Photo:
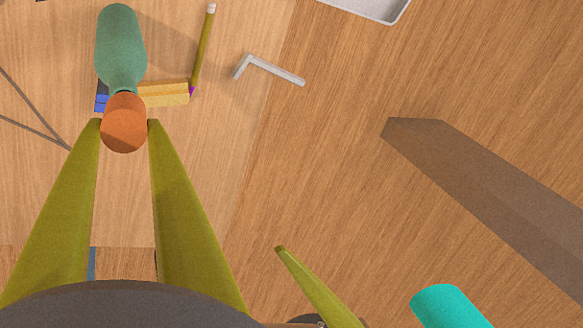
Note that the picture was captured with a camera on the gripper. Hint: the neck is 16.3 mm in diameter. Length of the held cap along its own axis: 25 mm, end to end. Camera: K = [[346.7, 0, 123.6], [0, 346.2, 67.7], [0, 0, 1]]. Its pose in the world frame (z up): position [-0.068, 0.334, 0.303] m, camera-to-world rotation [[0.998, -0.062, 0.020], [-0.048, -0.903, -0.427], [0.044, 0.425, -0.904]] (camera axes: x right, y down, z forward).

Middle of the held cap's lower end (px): [125, 111]
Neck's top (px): [124, 100]
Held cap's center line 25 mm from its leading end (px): [123, 131]
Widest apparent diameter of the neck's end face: 30 px
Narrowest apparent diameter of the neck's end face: 25 px
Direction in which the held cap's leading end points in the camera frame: [0.04, -0.23, 0.97]
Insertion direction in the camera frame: [-0.04, -0.43, 0.90]
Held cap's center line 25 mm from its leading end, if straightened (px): [128, 141]
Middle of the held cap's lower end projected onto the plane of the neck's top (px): [124, 94]
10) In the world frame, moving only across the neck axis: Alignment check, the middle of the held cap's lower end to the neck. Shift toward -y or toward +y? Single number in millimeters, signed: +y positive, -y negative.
-3.8
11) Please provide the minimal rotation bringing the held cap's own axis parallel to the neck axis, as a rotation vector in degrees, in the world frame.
[12, 4, 0]
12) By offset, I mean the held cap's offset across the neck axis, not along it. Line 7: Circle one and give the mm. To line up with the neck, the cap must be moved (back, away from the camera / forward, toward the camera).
Back, away from the camera, 3.7 mm
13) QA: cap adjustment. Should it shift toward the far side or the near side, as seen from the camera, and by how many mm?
Far side, 3.7 mm
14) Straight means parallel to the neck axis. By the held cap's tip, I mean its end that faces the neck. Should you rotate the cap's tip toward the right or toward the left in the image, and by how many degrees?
Toward the left, 4°
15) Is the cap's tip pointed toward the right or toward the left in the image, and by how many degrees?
Toward the right, 4°
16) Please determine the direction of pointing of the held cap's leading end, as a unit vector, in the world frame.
[0.07, -0.21, -0.97]
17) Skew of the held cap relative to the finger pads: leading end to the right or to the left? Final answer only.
Right
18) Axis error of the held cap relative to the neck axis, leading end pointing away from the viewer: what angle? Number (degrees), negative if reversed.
12
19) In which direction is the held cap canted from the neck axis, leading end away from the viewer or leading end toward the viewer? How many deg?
Away, 12°
